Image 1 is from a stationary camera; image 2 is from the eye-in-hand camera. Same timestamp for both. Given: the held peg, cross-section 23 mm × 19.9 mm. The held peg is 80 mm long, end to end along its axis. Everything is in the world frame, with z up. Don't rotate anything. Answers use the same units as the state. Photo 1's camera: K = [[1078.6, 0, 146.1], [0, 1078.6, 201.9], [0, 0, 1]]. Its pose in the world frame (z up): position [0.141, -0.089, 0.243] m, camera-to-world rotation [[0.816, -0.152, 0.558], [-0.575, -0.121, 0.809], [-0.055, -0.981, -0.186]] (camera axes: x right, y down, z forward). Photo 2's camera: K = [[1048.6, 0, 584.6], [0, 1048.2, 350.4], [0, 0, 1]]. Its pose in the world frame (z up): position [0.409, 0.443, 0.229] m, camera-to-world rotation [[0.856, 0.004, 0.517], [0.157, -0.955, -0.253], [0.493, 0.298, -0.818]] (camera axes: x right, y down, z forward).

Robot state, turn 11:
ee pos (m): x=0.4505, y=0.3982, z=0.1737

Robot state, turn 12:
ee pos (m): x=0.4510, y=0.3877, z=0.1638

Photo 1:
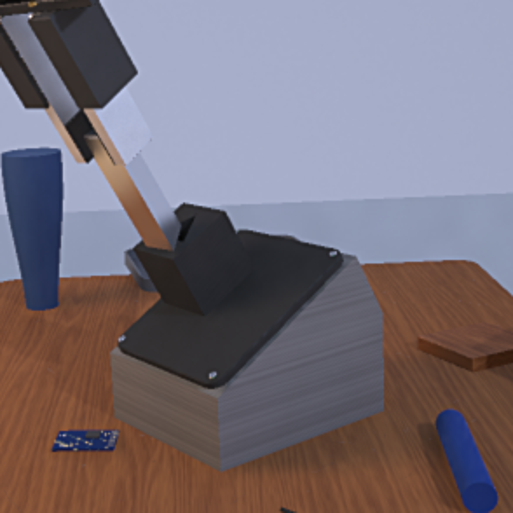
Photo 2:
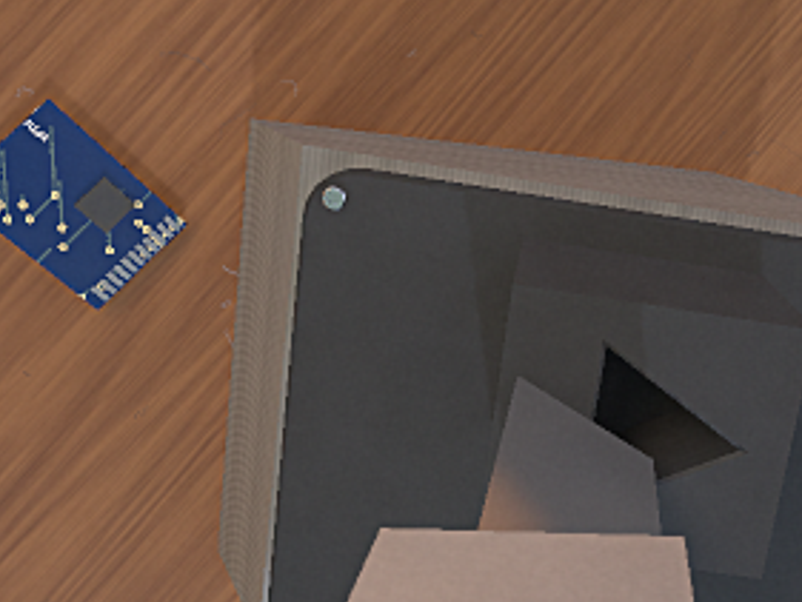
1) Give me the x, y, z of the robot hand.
x=0.4510, y=0.3877, z=0.1638
